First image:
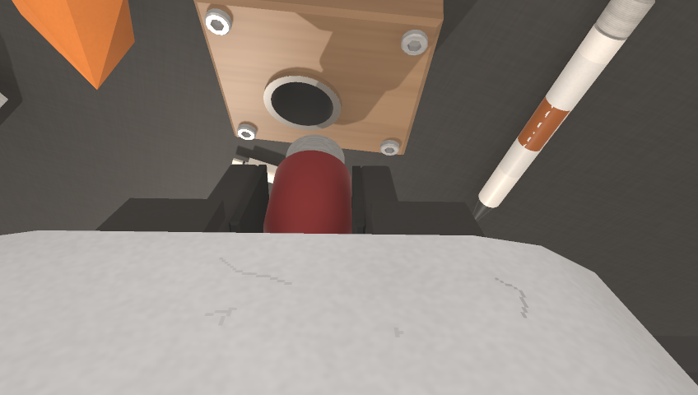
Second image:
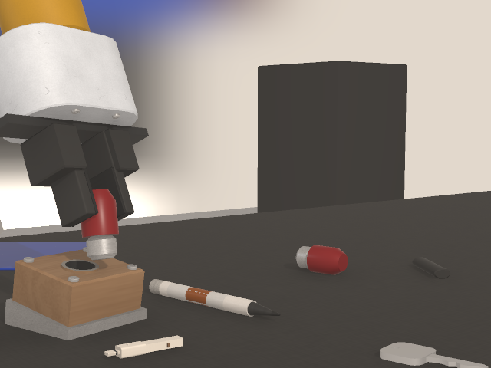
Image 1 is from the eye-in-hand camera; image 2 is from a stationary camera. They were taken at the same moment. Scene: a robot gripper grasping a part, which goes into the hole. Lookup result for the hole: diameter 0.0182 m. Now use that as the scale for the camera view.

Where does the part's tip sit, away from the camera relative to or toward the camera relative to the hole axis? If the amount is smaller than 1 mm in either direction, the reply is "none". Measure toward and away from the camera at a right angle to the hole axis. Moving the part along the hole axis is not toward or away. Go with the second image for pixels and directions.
Toward
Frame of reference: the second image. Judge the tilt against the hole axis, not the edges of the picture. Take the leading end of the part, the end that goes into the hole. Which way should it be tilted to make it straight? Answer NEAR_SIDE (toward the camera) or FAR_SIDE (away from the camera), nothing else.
FAR_SIDE
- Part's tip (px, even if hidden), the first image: (316, 154)
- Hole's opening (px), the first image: (302, 105)
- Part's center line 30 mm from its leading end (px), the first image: (309, 221)
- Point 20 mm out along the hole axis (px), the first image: (290, 162)
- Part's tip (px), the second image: (102, 259)
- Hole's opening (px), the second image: (80, 265)
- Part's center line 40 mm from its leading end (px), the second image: (96, 192)
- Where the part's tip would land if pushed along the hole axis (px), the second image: (101, 270)
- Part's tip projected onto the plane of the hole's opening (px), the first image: (319, 136)
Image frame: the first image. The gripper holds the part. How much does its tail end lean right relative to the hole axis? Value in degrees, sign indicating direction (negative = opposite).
1
